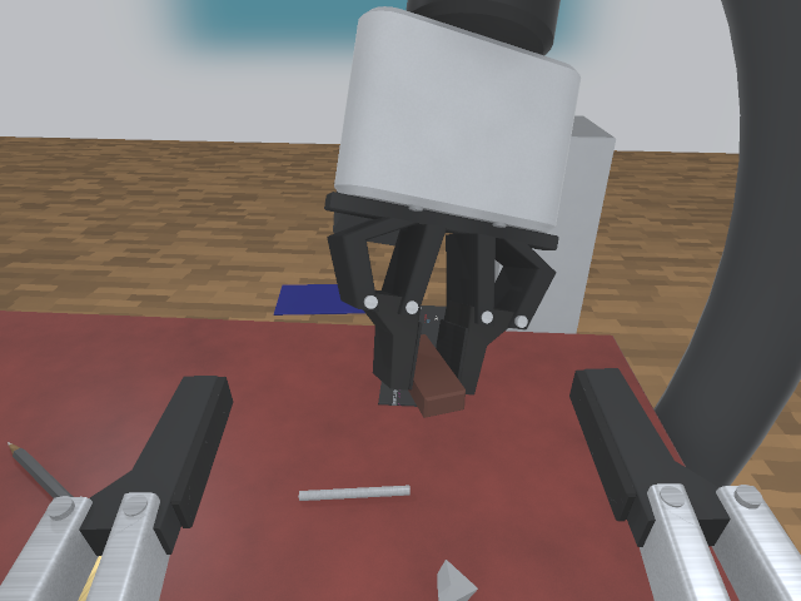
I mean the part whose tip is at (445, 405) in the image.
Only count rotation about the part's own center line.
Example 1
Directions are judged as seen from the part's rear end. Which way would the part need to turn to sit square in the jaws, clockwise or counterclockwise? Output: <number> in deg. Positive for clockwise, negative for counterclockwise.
-15

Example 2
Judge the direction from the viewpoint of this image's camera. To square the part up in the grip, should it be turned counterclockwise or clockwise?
Clockwise

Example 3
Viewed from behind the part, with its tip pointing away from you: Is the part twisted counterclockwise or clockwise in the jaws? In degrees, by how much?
Clockwise, 15°

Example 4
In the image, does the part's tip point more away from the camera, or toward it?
Toward
